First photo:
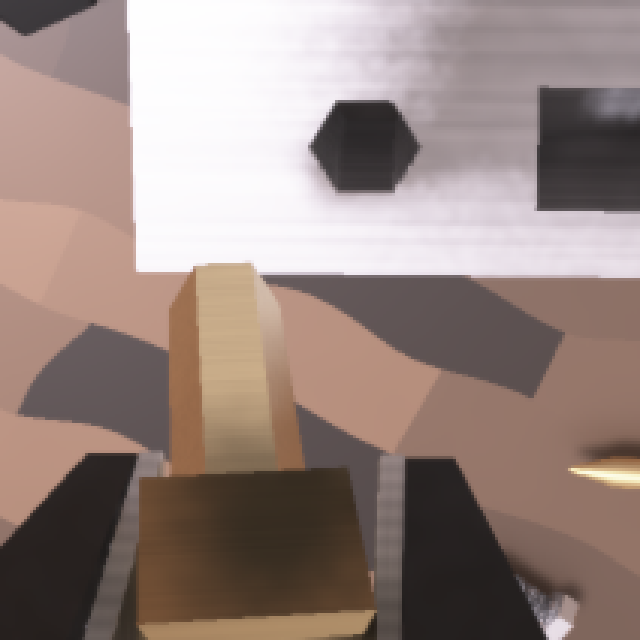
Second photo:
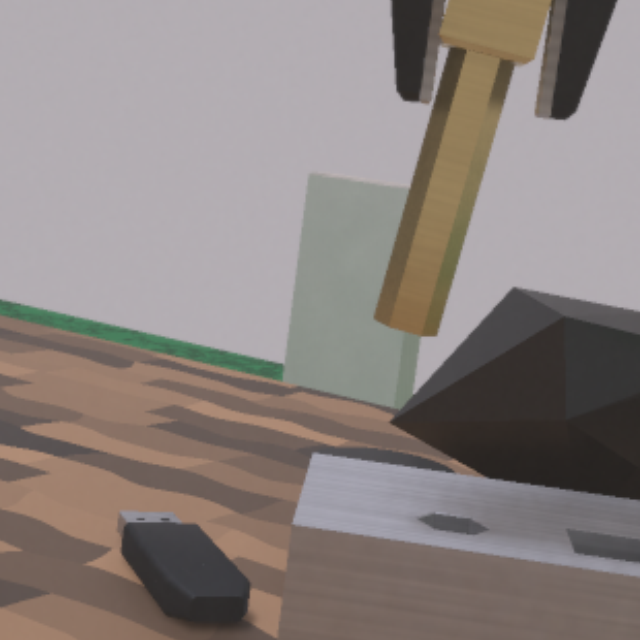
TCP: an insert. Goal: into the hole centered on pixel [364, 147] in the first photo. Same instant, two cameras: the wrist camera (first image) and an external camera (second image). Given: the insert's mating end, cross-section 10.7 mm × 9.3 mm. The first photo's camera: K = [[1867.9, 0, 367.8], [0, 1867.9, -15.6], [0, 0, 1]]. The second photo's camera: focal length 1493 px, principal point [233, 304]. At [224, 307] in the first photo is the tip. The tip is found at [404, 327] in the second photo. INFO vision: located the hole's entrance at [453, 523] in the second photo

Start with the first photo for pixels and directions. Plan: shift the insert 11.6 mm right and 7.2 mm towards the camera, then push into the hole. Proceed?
Not yet. Tilt the insert's back end 8° left, pivoting on its tip. Then make that move, and guide it straight in.

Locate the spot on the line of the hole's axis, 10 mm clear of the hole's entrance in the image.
[361, 178]

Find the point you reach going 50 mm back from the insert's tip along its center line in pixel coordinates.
[248, 594]

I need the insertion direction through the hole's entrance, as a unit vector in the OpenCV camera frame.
[0.03, -0.24, 0.97]

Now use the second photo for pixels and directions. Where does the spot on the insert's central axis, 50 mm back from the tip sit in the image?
[490, 25]

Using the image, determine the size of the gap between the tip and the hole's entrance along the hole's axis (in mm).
32.6 mm

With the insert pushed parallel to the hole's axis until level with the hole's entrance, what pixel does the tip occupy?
[378, 520]

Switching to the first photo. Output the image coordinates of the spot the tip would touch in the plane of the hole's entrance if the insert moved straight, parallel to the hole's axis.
[253, 189]
